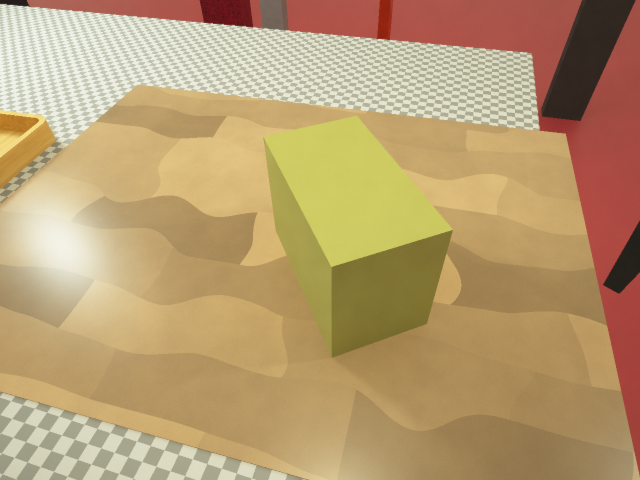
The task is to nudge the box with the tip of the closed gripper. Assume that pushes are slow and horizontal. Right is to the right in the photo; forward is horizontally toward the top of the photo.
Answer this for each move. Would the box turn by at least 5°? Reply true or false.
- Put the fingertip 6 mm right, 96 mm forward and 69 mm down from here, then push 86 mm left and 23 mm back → true
